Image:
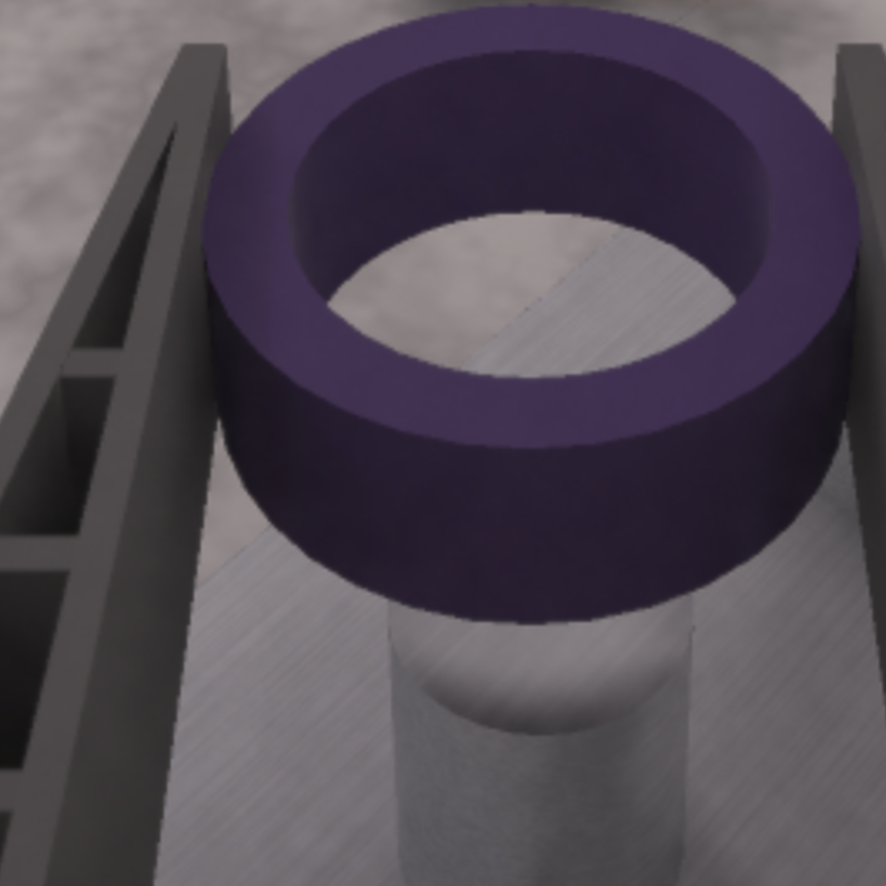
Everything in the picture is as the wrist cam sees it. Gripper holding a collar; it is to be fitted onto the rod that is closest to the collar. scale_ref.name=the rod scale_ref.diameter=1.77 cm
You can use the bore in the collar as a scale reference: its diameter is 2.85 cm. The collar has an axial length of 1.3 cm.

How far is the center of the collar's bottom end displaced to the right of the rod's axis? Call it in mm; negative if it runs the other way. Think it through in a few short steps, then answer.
Bottom at (532, 369), rod at (540, 602)
Gap along the axis ≈ 5.8 mm
Pushed straight on, it lands at (532, 438)
Its miss has a component of 7.7 px to the left
Scale that way ≈ 16.68 px/mm
Offset = 7.7 / 16.68 = 0.5 mm
So: -0.5

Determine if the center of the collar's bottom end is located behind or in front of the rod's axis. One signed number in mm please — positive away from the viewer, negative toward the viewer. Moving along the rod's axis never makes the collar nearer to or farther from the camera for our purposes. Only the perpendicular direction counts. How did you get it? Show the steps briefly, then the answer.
Bottom at (532, 369), rod at (540, 602)
Gap along the axis ≈ 5.8 mm
Pushed straight on, it lands at (532, 438)
Its miss has a component of 163.5 px away from the viewer
Scale that way ≈ 13.18 px/mm
Offset = 163.5 / 13.18 = 12.4 mm
So: 12.4
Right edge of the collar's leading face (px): (845, 367)
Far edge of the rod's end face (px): (540, 483)
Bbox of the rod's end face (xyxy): [388, 483, 693, 735]
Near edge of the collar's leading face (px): (532, 628)
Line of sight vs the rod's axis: 40°
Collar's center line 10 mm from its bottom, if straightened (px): (532, 243)
